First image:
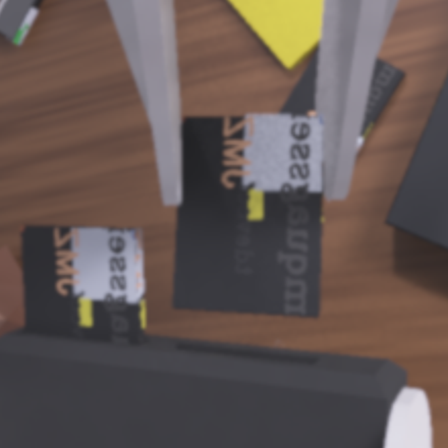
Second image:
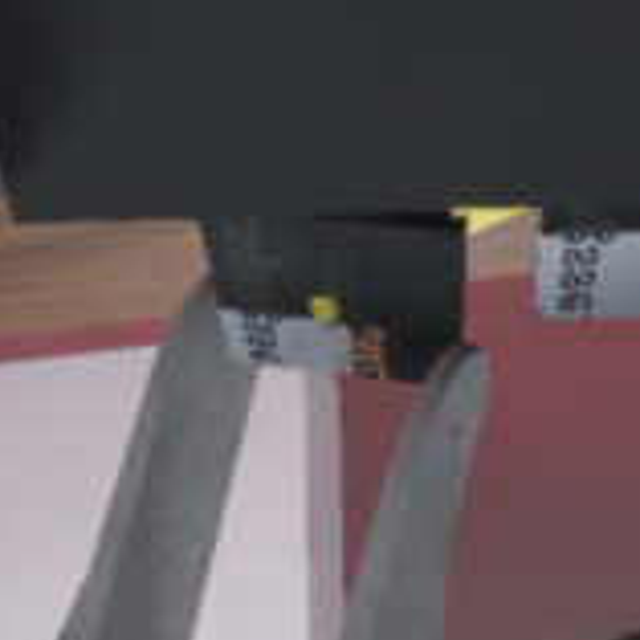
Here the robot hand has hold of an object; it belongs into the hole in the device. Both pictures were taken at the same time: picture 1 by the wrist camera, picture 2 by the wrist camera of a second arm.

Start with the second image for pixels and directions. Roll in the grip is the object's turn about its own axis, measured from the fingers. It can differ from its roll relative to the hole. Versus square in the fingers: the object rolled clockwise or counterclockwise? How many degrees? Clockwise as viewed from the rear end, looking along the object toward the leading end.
Clockwise, 16.1 degrees
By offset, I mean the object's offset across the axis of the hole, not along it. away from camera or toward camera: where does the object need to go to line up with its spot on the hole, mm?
toward camera, 2 mm
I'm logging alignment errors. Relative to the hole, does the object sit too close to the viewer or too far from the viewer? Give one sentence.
It sits too far from the viewer.
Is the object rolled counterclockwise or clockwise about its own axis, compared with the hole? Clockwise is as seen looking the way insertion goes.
Counterclockwise
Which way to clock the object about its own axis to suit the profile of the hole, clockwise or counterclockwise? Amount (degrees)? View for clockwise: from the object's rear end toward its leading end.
Clockwise, 9.3 degrees
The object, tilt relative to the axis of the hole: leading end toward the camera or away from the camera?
Toward
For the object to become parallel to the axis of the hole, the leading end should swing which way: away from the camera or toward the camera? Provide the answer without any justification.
Away
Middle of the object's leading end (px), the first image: (244, 313)
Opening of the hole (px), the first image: (240, 353)
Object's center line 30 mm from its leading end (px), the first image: (251, 128)
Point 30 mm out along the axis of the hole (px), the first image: (235, 164)
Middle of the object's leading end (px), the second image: (331, 209)
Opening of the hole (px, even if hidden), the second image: (327, 179)
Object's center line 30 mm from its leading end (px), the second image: (346, 358)
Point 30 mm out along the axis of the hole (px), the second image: (343, 384)
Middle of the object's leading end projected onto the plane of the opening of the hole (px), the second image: (327, 163)
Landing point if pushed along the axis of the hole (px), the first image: (245, 349)
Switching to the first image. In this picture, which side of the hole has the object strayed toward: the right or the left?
It has strayed toward the right.
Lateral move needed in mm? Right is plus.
-1 mm
